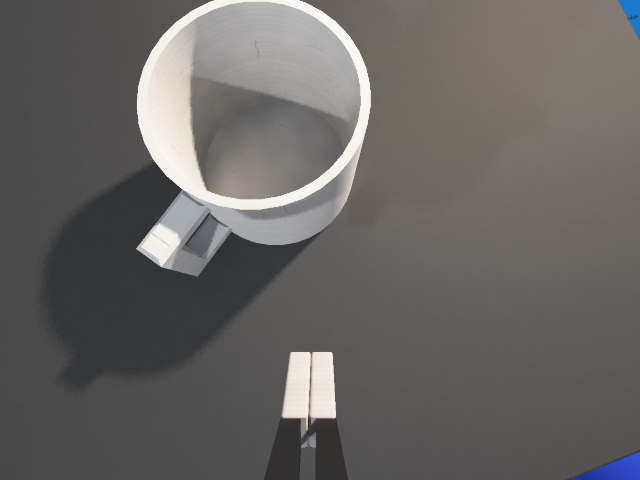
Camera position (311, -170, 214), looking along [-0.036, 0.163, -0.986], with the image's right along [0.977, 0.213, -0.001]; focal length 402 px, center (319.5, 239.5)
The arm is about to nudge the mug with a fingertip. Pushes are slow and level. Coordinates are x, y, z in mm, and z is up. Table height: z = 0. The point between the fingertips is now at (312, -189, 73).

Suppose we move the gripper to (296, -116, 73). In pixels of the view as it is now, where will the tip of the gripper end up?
(311, 155)

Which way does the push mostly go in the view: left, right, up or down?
up

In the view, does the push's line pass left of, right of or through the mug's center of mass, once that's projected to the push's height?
Right of it

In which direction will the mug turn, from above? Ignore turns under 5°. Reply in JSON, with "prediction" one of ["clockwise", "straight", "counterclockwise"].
{"prediction": "counterclockwise"}

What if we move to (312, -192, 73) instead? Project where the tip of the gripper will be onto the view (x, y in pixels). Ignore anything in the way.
(309, 374)

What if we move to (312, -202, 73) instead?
(302, 404)

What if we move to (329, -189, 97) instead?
(367, 390)

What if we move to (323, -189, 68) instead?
(341, 369)

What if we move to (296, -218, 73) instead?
(241, 445)

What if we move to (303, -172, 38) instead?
(300, 309)

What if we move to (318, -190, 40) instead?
(324, 359)

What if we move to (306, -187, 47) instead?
(298, 349)
